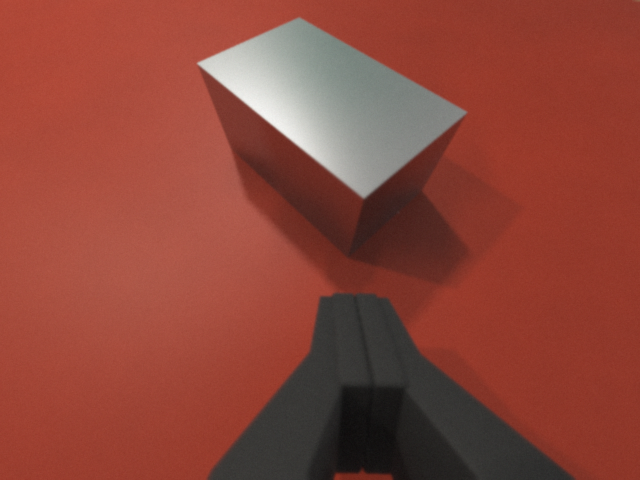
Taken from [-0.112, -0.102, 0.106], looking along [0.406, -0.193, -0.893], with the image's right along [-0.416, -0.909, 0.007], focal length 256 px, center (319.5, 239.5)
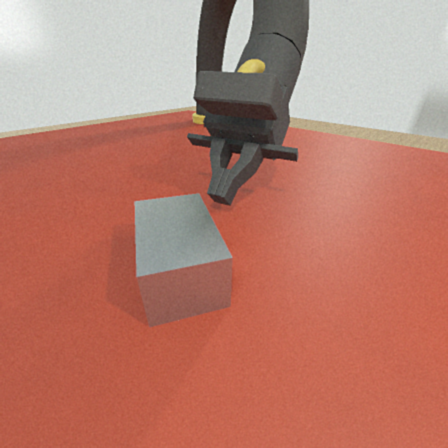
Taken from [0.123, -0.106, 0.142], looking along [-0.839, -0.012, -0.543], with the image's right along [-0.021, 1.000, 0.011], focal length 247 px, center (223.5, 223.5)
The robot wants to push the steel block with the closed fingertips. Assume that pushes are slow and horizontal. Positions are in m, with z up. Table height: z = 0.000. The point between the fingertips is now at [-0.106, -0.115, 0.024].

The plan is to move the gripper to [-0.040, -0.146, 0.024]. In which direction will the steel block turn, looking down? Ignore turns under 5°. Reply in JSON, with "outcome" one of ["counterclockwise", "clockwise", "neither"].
{"outcome": "counterclockwise"}

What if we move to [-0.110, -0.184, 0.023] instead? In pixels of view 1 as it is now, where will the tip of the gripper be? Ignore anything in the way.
[529, 255]
